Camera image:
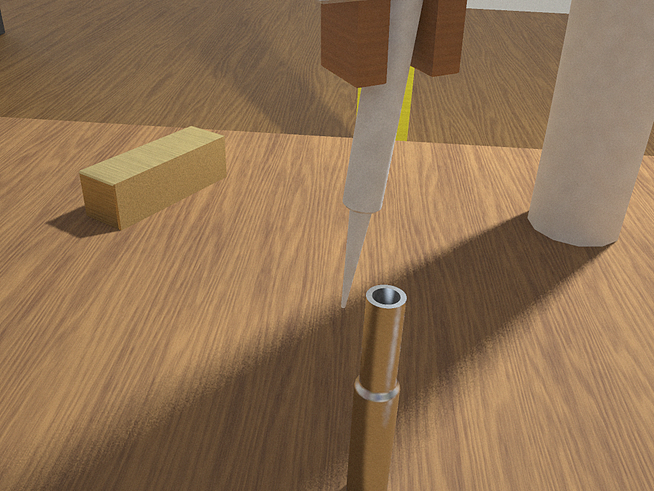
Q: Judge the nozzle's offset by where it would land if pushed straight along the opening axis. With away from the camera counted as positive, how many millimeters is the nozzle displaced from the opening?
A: -9 mm
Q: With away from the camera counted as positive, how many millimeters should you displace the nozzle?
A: 9 mm
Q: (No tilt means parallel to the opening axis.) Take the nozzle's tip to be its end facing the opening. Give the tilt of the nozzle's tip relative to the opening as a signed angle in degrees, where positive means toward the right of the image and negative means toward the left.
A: -5.7°
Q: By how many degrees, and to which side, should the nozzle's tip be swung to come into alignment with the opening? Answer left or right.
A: 5.7 degrees, right
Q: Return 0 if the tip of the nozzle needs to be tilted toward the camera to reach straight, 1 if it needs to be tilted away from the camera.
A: 1
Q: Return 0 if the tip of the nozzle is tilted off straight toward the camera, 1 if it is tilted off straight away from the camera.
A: 0
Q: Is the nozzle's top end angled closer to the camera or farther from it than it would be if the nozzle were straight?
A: It's angled farther from the camera.
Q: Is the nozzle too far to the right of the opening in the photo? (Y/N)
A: N
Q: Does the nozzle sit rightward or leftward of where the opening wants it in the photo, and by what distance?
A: Leftward, 15 mm
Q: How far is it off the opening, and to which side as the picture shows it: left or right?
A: 15 mm to the left
